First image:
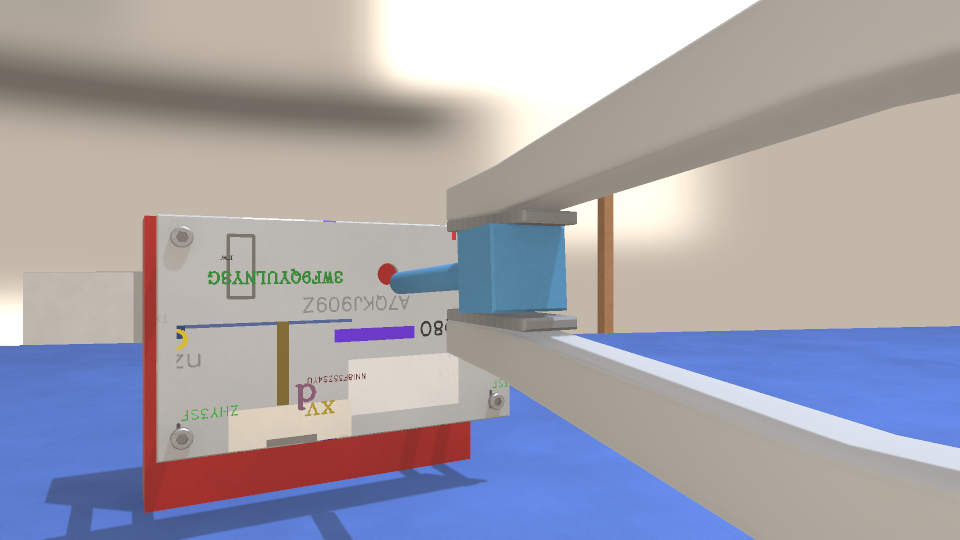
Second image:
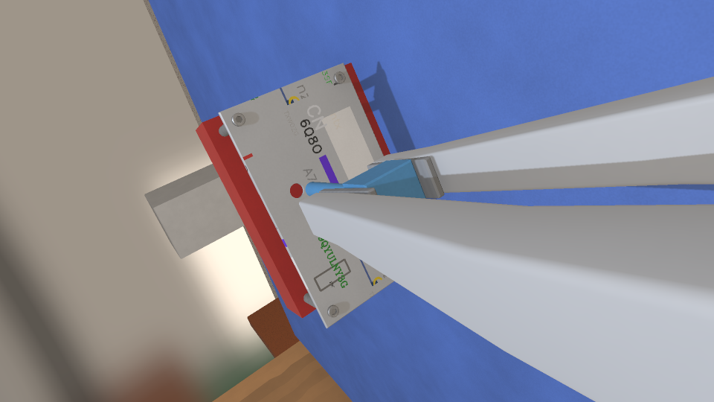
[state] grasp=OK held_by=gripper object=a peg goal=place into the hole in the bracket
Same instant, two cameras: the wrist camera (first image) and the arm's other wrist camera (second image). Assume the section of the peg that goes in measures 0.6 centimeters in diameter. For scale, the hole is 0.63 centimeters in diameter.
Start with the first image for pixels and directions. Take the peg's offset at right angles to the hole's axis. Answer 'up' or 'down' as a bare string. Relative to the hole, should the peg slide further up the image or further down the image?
up
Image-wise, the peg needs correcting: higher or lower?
Higher
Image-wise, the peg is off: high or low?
Low
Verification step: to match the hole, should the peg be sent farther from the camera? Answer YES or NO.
YES
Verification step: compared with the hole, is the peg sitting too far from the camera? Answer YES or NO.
NO
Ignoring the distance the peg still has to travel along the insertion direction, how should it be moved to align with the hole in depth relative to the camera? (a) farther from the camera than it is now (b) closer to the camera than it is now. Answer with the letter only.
a
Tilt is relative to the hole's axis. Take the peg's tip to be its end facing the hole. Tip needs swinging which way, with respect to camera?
Toward the camera.
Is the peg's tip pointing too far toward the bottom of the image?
Yes
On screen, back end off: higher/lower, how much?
Higher, 3°
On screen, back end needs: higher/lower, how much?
Lower, 3°
